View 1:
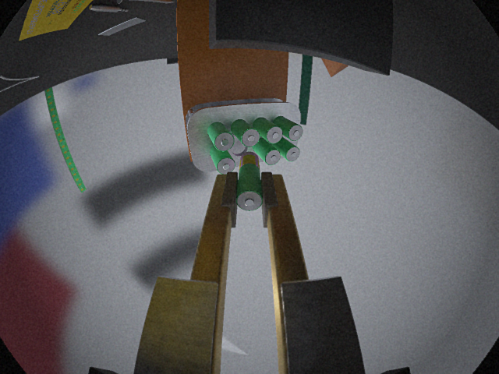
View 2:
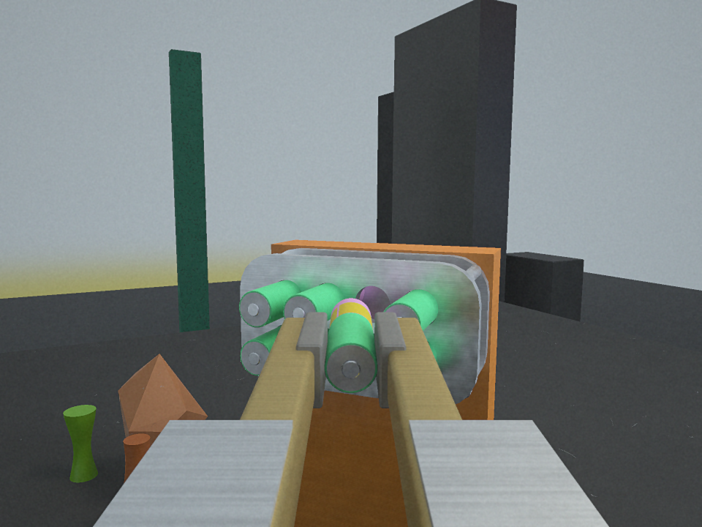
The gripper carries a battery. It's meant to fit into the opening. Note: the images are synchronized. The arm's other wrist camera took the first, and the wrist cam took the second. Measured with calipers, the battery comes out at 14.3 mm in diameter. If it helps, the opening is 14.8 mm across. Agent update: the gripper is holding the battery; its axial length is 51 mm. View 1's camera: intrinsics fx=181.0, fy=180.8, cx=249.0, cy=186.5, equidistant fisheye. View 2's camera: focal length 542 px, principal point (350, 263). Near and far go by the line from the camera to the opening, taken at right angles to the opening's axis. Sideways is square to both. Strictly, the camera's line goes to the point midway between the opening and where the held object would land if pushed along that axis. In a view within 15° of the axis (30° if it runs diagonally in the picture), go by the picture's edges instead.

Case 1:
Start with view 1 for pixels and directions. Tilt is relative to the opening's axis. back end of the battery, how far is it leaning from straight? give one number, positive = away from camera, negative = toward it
-14°
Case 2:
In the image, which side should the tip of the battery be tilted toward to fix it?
Left
